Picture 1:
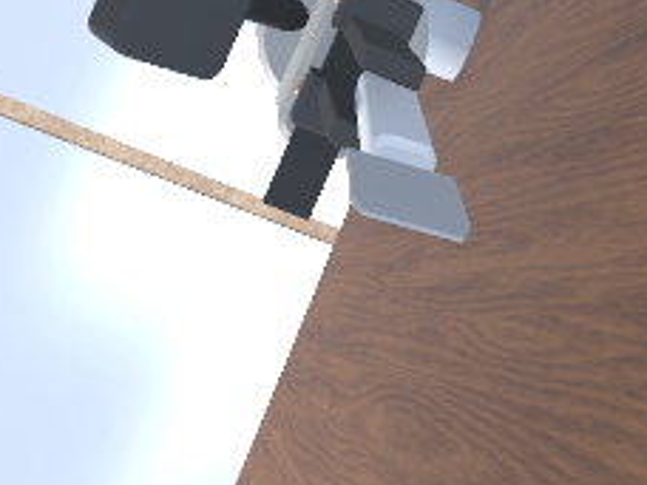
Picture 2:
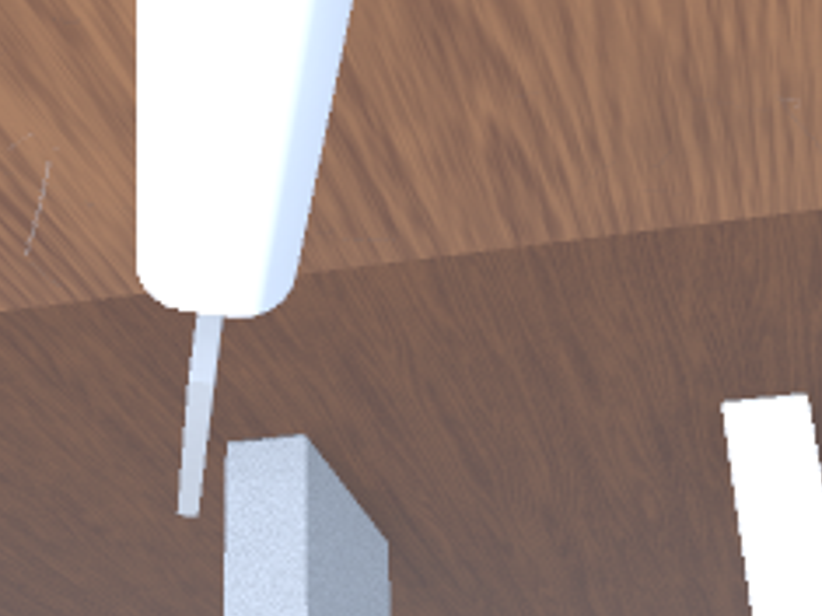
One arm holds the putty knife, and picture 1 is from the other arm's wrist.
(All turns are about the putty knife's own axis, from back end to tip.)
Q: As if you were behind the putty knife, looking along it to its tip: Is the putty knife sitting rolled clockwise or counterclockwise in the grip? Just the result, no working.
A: Clockwise
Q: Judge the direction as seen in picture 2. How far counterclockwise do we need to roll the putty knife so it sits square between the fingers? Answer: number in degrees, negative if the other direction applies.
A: 6
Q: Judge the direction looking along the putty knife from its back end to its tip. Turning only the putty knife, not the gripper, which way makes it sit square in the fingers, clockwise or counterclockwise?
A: Counterclockwise
